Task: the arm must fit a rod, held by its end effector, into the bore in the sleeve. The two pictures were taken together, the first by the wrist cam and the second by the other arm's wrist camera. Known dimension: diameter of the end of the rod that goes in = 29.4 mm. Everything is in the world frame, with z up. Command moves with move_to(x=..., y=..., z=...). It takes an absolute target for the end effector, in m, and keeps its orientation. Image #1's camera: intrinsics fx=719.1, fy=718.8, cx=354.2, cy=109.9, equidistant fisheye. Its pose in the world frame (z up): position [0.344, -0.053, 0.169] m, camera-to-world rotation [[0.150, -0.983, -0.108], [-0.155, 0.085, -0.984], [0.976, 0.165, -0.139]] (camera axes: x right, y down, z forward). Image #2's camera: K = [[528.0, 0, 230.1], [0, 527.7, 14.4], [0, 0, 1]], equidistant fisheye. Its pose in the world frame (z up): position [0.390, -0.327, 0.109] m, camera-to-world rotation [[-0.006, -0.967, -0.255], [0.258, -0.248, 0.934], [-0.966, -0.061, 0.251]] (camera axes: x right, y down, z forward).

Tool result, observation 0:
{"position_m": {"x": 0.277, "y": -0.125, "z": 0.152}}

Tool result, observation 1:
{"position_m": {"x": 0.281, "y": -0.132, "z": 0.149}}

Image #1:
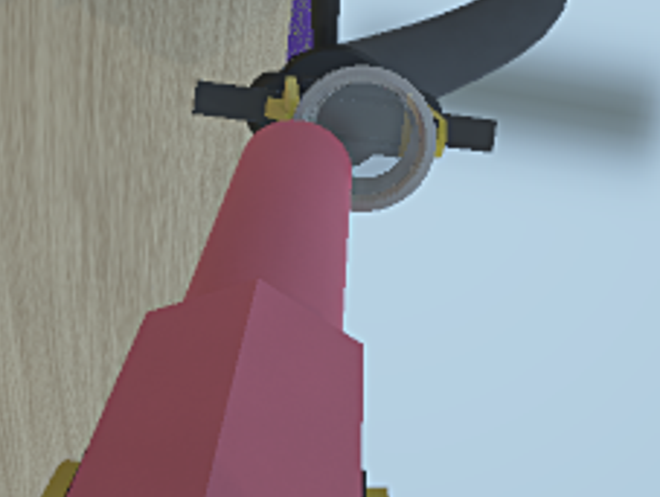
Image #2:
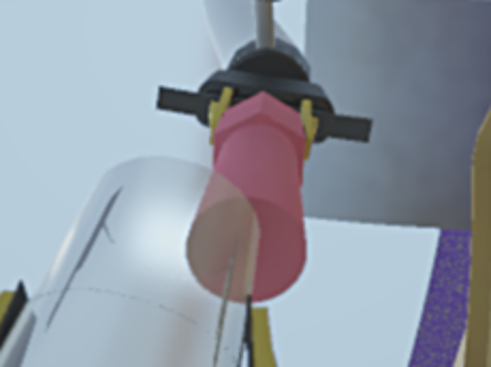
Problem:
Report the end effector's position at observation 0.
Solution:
{"x": 0.277, "y": -0.125, "z": 0.152}
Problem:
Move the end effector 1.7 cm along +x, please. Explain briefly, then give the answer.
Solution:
Now at {"x": 0.281, "y": -0.132, "z": 0.149}
Move by {"x": 0.017, "y": 0.000, "z": 0.000}
x: 0.281 + 0.017 = 0.298
y: -0.132 + 0.000 = -0.132
z: 0.149 + 0.000 = 0.149
Answer: move_to(x=0.298, y=-0.132, z=0.149)
